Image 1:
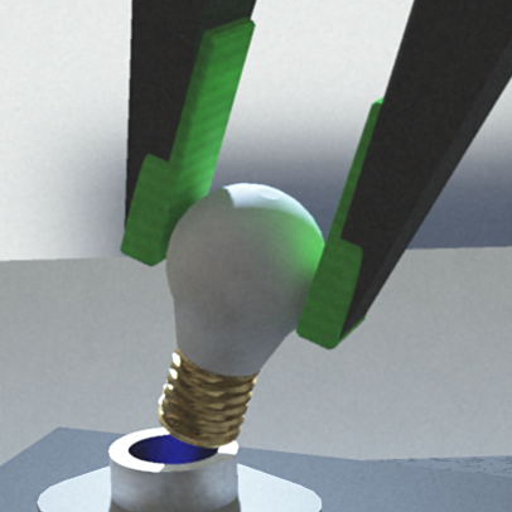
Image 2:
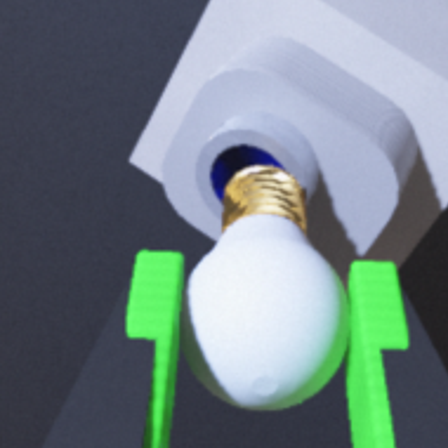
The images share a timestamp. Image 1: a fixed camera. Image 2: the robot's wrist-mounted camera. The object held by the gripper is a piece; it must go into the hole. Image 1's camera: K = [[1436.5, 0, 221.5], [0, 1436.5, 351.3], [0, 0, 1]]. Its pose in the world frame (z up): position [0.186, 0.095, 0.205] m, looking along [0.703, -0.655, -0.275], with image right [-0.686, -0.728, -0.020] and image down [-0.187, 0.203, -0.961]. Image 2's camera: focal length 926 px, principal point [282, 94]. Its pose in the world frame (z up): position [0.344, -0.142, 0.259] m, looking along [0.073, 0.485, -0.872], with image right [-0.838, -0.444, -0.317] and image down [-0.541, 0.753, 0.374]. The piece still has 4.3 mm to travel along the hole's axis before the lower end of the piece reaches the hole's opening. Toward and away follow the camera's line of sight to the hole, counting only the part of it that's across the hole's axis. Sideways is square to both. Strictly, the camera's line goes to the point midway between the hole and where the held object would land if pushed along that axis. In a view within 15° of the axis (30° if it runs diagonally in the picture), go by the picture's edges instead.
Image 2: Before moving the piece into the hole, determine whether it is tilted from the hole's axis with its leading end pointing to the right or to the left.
left

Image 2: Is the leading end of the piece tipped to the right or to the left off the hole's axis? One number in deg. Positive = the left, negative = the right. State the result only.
20

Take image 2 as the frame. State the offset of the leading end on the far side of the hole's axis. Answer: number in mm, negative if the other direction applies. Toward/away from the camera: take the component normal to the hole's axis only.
-2.4

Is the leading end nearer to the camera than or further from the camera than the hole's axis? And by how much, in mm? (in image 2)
nearer, 2.4 mm

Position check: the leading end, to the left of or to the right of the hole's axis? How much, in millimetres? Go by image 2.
right, 3.4 mm
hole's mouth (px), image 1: [173, 448]
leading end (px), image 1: [197, 425]
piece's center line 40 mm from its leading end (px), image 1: [265, 202]
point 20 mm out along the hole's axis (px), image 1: [169, 329]
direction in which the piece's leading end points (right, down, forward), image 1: [-0.26, 0.84, 0.47]
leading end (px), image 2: [263, 197]
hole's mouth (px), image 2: [249, 183]
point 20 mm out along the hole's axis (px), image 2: [205, 241]
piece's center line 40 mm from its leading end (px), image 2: [264, 377]
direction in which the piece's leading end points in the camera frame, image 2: [-0.02, -0.50, 0.87]
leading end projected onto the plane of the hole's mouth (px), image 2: [272, 185]
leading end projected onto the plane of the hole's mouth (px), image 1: [198, 450]

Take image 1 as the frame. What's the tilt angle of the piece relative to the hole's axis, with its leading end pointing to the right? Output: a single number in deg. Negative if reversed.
-16

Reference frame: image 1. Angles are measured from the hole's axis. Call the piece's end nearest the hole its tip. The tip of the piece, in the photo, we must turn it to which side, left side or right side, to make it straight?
right
